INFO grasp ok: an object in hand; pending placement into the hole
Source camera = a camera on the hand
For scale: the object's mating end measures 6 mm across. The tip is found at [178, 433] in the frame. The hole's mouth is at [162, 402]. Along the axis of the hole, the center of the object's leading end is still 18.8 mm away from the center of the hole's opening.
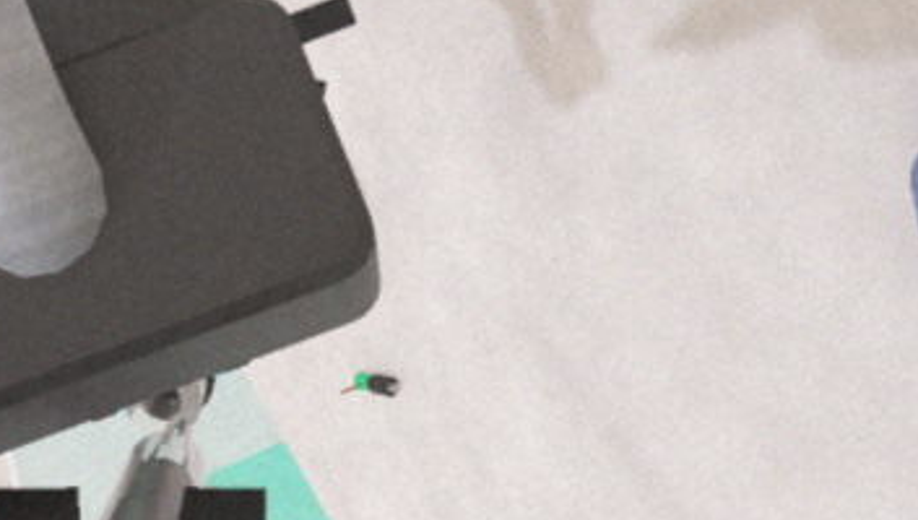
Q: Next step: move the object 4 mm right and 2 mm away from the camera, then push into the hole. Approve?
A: No. That move goes the wrong way. Shift the object 4 mm left and 2 mm away from the camera. Then guide it straight in.
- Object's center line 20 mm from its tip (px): [164, 476]
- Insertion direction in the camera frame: [-0.01, -0.06, 1.00]
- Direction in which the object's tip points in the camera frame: [0.00, -0.06, 1.00]
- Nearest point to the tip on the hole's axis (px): [150, 433]
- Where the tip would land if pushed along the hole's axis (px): [187, 401]
